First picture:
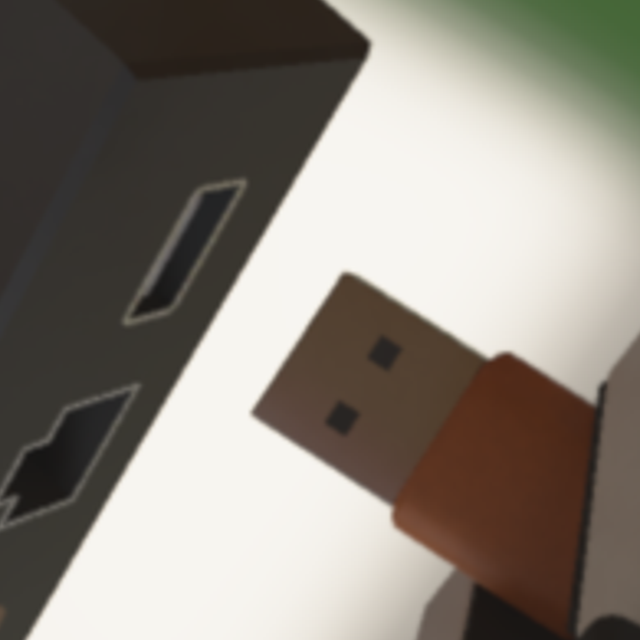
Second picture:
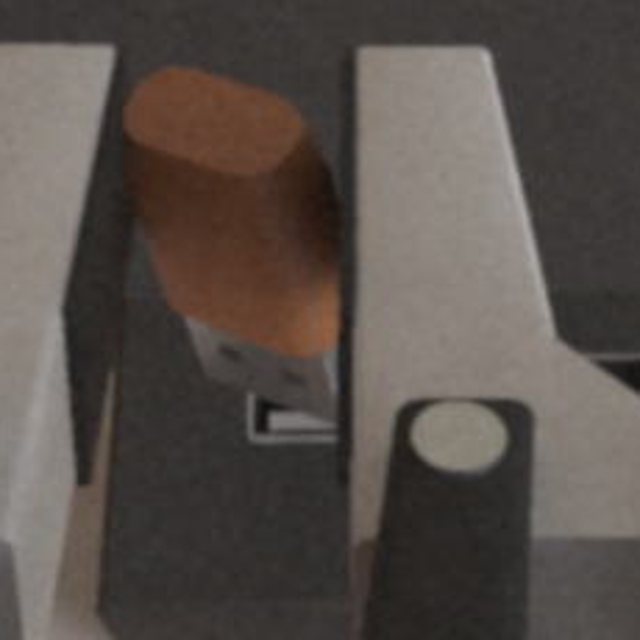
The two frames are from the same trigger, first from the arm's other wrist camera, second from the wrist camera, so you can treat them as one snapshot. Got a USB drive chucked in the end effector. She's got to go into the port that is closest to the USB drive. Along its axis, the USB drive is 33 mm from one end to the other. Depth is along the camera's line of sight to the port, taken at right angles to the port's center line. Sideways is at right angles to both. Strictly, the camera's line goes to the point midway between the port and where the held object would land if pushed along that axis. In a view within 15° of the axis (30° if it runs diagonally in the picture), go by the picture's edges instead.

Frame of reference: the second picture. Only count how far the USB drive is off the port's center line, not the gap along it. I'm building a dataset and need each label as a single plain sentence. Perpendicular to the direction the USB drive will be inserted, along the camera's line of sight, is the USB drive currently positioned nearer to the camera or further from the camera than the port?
It is positioned nearer to the camera.

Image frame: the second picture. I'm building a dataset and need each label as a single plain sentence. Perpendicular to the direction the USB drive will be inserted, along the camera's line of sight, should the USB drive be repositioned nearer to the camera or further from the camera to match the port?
It should be repositioned further from the camera.

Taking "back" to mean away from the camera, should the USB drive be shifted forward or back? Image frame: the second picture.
back

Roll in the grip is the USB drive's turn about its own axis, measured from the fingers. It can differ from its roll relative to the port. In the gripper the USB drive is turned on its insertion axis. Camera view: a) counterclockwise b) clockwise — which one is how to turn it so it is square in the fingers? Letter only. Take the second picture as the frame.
a

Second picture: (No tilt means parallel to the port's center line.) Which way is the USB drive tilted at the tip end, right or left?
Right

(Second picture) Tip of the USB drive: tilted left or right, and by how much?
Right by 2°

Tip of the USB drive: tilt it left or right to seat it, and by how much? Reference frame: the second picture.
Left by 2°

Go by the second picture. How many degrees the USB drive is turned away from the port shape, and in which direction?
25° clockwise

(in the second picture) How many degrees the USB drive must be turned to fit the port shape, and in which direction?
25° counterclockwise

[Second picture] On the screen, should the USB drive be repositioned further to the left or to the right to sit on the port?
It should be repositioned further to the right.

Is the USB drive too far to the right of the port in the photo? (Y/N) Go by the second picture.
N

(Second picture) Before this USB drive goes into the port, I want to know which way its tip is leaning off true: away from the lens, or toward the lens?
Toward the lens
